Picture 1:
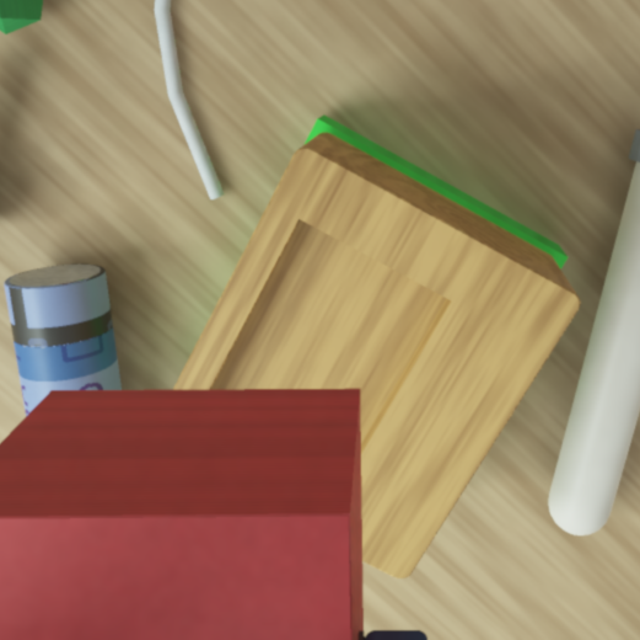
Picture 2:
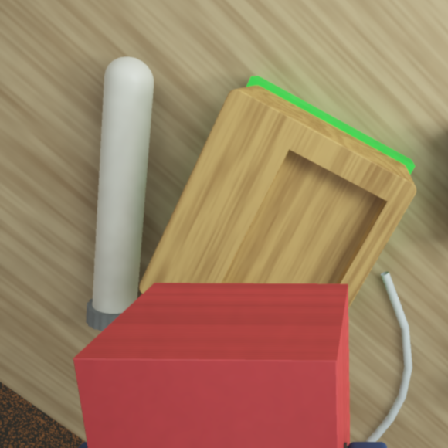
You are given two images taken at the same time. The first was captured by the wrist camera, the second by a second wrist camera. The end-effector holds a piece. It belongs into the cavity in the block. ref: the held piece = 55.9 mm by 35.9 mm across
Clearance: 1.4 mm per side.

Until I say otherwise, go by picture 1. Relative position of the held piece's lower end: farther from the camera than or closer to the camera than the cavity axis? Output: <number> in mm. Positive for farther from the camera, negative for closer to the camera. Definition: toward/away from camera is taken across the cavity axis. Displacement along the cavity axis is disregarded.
-4
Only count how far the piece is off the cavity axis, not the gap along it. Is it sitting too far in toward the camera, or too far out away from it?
Too far in toward the camera
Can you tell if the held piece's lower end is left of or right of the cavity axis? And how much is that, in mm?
left, 2 mm
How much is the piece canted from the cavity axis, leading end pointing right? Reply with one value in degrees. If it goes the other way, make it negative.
-2
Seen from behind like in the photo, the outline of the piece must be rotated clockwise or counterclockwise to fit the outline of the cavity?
clockwise
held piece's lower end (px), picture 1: [220, 595]
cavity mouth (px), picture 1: [315, 368]
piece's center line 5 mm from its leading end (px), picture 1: [212, 622]
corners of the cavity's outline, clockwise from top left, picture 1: [298, 218], [451, 301], [331, 505], [186, 433]
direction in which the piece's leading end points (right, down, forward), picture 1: [-0.02, -0.26, 0.96]
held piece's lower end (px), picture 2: [259, 413]
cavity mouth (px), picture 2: [301, 246]
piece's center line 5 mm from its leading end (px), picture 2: [253, 430]
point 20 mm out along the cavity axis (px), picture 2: [294, 266]
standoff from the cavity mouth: 89 mm
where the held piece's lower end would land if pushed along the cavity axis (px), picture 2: [303, 256]
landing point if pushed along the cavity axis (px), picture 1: [311, 351]
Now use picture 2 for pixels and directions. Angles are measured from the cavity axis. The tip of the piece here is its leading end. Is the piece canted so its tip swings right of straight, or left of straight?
Right
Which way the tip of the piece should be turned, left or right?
It should be turned to the left.
